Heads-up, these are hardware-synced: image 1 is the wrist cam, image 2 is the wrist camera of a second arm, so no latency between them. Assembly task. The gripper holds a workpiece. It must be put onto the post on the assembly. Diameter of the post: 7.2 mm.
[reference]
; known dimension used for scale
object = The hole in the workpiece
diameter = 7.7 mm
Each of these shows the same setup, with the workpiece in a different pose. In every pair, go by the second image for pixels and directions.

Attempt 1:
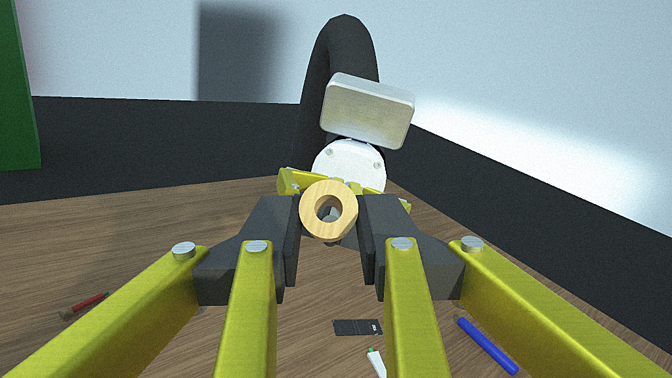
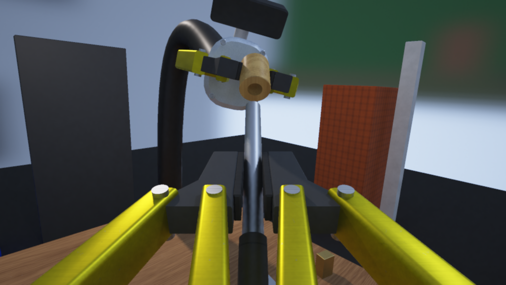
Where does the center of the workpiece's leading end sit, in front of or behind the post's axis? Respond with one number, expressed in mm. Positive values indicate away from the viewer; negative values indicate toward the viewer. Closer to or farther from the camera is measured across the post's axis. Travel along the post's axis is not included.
-0.9
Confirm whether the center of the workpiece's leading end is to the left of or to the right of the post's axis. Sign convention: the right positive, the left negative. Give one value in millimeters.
1.0
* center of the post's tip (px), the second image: (253, 106)
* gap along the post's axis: 12.4 mm

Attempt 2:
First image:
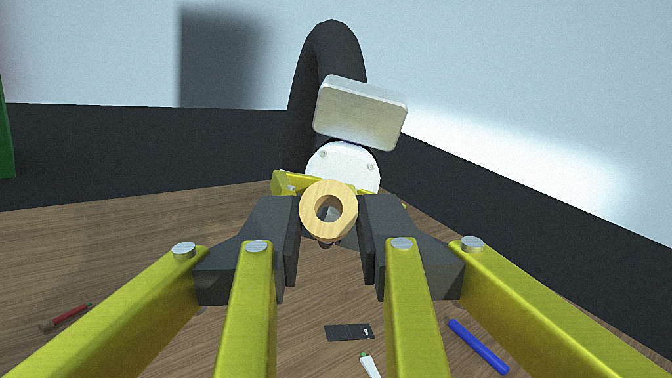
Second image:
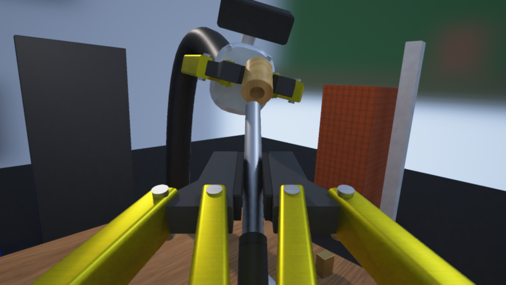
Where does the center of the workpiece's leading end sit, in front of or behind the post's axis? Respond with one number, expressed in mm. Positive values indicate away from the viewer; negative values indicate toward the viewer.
-0.1
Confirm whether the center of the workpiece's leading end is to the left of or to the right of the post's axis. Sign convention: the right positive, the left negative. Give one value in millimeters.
2.1
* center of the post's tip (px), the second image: (253, 106)
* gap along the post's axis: 10.5 mm

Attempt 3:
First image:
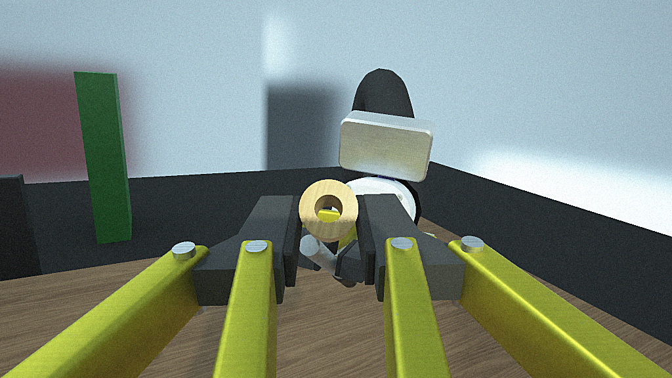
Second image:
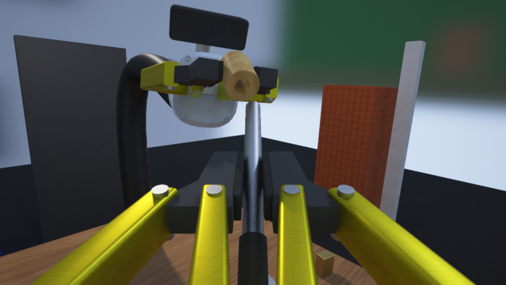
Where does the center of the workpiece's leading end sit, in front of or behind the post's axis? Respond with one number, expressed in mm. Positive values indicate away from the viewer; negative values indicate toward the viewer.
-9.7
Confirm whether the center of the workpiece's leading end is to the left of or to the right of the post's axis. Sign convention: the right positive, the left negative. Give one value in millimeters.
-4.9
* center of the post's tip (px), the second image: (253, 106)
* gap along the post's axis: 2.8 mm

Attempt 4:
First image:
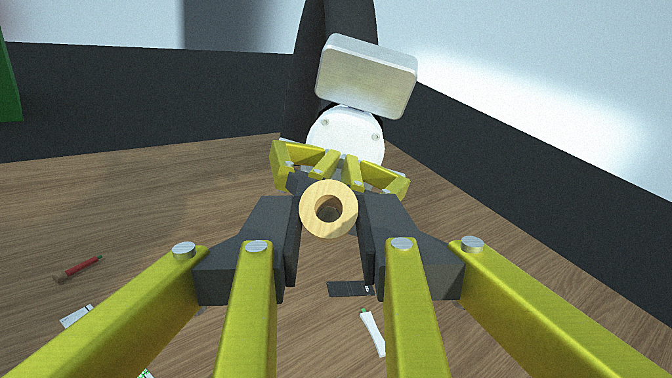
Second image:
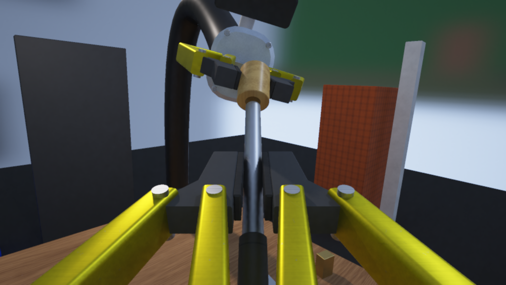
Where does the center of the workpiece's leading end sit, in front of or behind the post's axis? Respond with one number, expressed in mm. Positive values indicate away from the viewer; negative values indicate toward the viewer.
0.1
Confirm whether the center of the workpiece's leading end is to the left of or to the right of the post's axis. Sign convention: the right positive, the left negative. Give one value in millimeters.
0.0
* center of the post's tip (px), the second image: (253, 106)
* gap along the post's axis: 3.8 mm
